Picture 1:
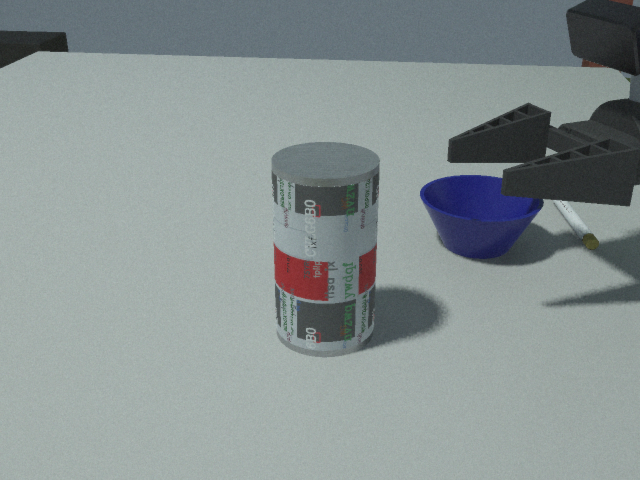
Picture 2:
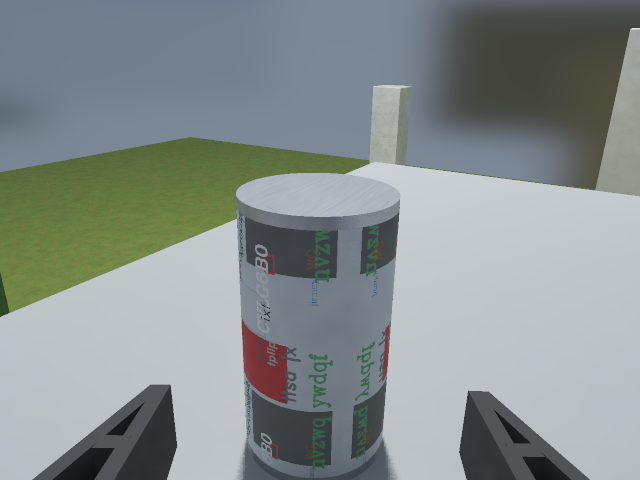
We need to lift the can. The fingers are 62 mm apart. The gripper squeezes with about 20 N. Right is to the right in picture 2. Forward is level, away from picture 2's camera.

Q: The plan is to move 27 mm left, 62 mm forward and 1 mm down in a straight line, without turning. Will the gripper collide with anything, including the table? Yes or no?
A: No
